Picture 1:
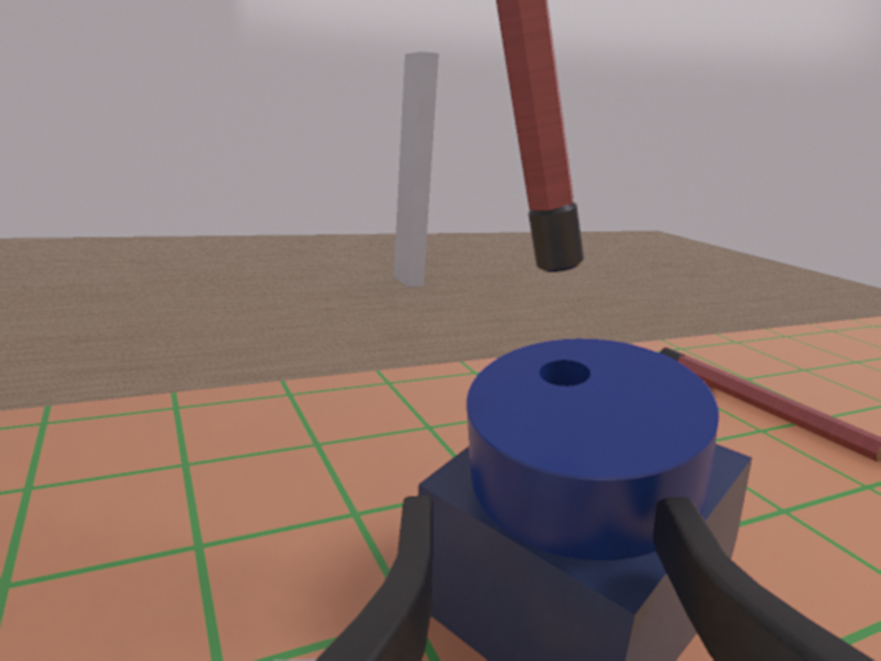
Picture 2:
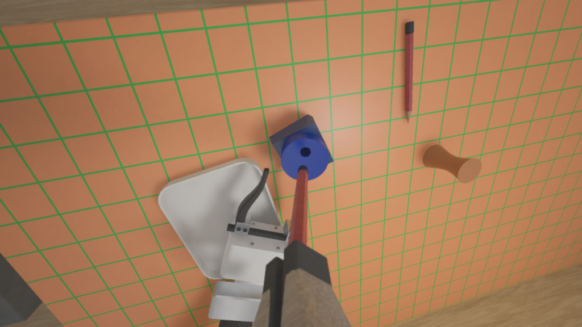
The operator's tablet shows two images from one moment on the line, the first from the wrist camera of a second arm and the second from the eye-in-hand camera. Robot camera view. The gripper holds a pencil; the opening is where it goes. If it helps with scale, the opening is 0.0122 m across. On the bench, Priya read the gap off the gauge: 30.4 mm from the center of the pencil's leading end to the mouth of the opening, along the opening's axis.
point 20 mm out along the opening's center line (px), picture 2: (306, 160)
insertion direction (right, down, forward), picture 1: [0.08, 0.88, 0.47]
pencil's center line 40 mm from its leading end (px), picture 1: (530, 62)
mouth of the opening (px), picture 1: (564, 372)
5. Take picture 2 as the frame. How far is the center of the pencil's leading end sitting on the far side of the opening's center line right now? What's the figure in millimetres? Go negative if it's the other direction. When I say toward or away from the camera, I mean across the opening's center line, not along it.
+4.6
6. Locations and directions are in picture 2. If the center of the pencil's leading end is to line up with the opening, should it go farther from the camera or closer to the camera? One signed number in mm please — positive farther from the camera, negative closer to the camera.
-4.6
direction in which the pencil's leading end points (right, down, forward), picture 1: [0.21, 0.91, 0.36]
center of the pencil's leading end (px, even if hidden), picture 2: (303, 169)
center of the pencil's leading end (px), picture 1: (560, 265)
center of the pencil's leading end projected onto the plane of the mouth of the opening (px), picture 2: (301, 156)
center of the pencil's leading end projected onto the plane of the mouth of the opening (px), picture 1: (559, 387)
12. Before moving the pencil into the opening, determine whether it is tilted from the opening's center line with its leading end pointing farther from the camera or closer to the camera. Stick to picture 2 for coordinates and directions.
farther
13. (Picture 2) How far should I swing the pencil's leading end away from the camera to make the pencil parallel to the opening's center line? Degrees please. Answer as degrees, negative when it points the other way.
-9
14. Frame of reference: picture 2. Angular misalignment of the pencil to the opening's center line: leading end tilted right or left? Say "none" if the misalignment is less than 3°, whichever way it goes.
right
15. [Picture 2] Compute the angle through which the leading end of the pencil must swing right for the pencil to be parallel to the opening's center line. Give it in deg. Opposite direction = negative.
-4
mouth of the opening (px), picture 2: (305, 152)
